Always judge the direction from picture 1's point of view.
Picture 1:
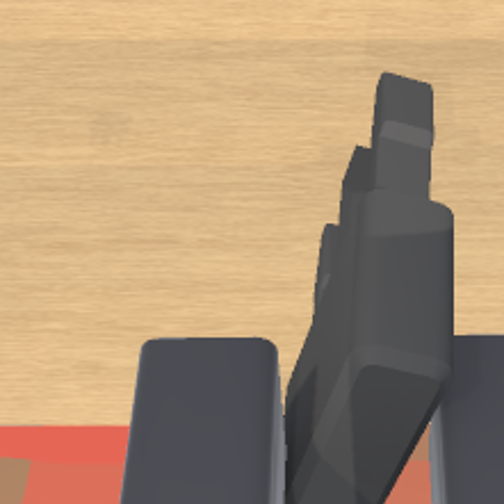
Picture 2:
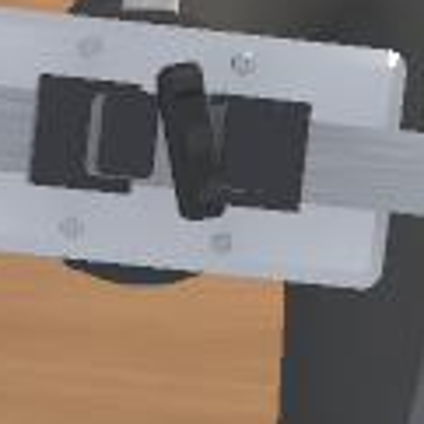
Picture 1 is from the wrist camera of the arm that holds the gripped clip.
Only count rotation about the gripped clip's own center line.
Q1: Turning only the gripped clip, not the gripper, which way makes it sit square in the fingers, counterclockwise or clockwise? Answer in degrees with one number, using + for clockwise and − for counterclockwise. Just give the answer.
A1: -17
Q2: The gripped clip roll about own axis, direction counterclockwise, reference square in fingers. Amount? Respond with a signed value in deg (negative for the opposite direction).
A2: -17
